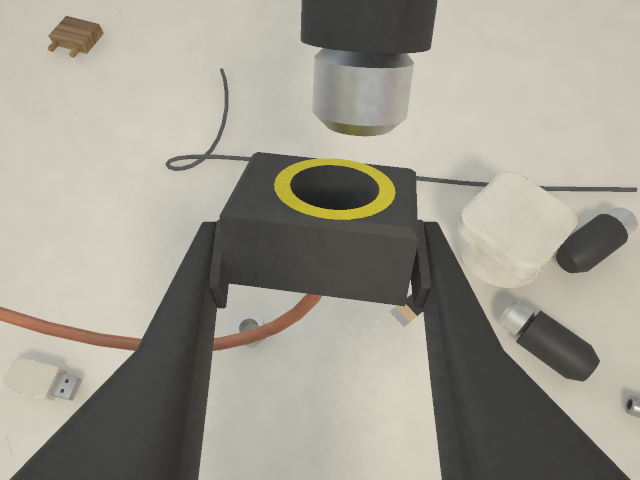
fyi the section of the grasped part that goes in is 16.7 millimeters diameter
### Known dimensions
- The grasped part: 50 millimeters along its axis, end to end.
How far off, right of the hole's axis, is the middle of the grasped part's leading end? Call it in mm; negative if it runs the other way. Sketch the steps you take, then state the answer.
Tip at (358, 126), hole at (334, 186)
Gap along the axis ≈ 12.3 mm
Pushed straight in, it lands at (352, 186)
Its miss has a component of 17.3 px right
Scale that way ≈ 5.21 px/mm
Offset = 17.3 / 5.21 = 3.3 mm
So: 3.3

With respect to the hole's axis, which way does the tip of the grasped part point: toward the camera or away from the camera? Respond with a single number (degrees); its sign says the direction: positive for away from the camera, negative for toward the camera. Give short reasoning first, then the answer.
If it were straight, the grasped part would be seen about 67° from end-on
It's seen about 74° from end-on
Its rear end leans 74 - 67 = 7° away from the camera, so its tip points toward the camera
So: -7

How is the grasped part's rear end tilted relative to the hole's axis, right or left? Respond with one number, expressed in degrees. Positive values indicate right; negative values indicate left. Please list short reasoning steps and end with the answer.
Tip at (358, 126)
10 mm back along its center line: (363, 68)
If it were straight, that would be at (364, 70)
The difference has a component of 0.9 px left
At about 5.96 px/mm, that's 0.9 / 5.96 = 0.2 mm
Its rear end leans asin(0.2 / 10) = 1° that way, so its tip points right
So: -1
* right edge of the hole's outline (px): (379, 190)
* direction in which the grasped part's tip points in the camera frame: [-0.05, 0.88, 0.47]
